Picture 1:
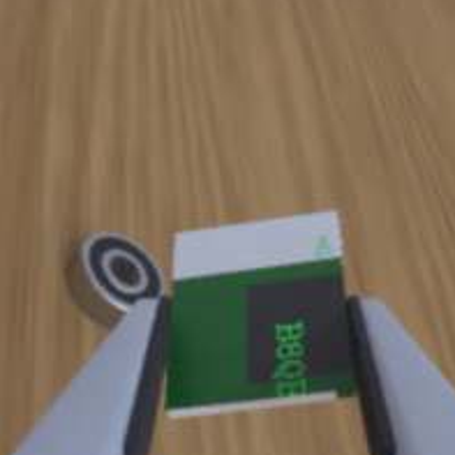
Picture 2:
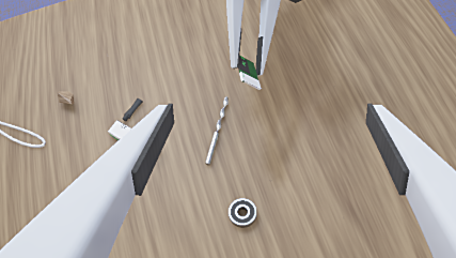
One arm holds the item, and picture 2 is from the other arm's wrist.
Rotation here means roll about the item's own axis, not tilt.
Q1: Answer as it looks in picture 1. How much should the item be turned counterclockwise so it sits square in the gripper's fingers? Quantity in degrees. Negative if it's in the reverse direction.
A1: -10
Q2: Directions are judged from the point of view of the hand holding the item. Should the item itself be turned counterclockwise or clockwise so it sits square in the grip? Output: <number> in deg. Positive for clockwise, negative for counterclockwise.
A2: 10
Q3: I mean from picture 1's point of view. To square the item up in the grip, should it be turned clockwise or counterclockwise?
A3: clockwise
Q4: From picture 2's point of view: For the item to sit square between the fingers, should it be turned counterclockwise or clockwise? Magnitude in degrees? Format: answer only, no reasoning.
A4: counterclockwise, 10°
